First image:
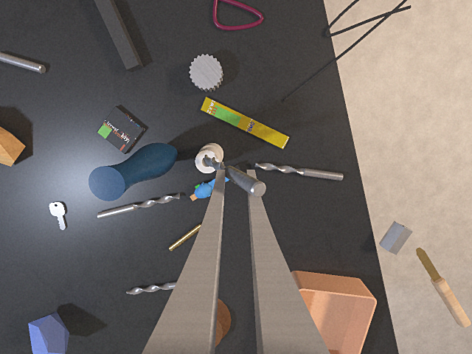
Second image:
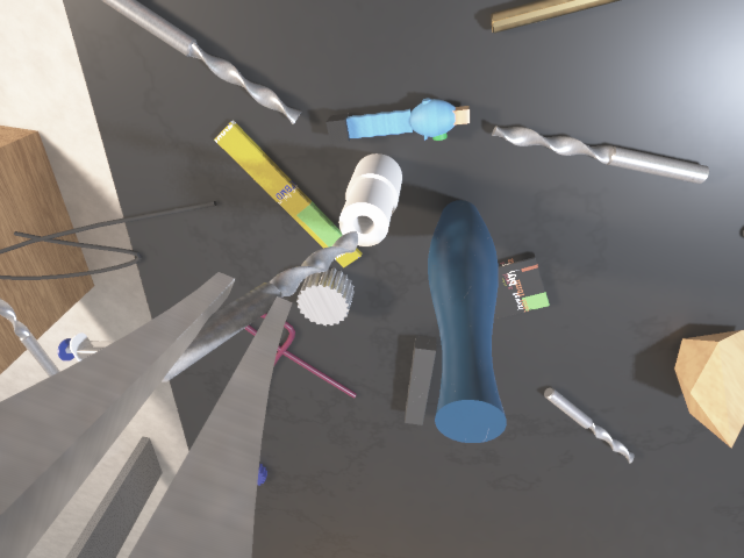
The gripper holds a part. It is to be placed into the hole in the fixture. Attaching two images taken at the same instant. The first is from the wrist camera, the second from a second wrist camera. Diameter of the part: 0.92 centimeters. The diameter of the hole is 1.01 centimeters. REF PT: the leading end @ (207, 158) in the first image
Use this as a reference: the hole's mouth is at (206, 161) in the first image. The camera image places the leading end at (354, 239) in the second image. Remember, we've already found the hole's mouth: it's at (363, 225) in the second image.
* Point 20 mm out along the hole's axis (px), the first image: (204, 165)
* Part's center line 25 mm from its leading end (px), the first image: (214, 163)
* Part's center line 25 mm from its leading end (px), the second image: (325, 258)
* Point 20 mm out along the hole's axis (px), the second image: (356, 247)
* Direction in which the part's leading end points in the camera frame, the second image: [0.46, -0.39, 0.80]
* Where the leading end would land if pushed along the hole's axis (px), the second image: (357, 231)
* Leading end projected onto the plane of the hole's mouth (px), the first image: (208, 157)
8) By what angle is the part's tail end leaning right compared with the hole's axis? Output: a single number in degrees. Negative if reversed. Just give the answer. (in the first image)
22
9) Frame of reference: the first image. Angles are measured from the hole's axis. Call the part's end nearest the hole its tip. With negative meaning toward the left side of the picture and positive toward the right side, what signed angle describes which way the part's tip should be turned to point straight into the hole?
+22°
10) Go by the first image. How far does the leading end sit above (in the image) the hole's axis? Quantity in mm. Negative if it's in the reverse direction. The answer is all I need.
4.4
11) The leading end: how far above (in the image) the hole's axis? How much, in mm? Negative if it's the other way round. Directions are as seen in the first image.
4.4
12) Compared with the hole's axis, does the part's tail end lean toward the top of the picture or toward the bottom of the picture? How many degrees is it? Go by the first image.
Down, 1°
